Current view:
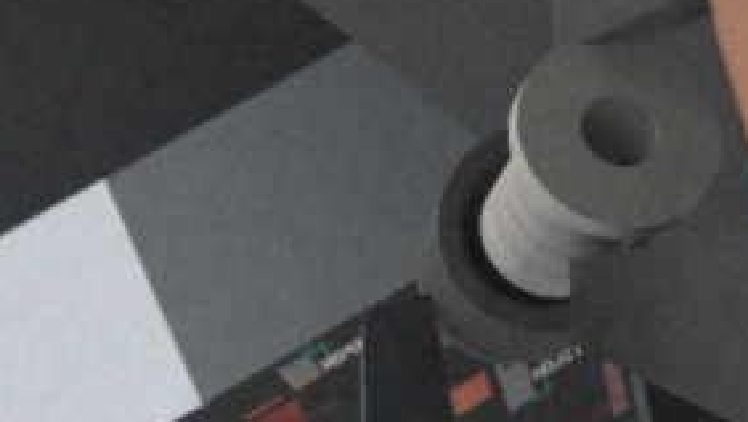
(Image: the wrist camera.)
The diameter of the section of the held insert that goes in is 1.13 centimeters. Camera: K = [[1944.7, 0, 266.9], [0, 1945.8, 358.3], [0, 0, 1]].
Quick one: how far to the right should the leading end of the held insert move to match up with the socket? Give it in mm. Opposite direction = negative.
0.6

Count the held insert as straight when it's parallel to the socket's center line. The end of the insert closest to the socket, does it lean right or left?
It leans left.

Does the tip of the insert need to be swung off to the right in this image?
Yes.

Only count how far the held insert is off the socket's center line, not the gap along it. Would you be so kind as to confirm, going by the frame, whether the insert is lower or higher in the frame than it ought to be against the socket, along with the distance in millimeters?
Lower, 1.7 mm

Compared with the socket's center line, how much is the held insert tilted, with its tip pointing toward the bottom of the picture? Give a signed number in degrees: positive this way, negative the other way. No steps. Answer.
13

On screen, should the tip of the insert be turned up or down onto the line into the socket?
up
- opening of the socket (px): x=544, y=226
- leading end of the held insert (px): x=549, y=231
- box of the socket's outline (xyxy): [464, 147, 624, 305]
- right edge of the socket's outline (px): x=624, y=226
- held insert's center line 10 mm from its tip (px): x=585, y=179
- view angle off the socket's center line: 13 degrees
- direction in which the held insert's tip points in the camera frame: [-0.14, 0.33, 0.93]

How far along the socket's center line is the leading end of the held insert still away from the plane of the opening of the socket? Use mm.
Unclear from nearly end-on: about 0 to 15 mm. A side view would help.
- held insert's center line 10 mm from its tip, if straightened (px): x=568, y=207
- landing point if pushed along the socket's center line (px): x=537, y=246
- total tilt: 15 degrees
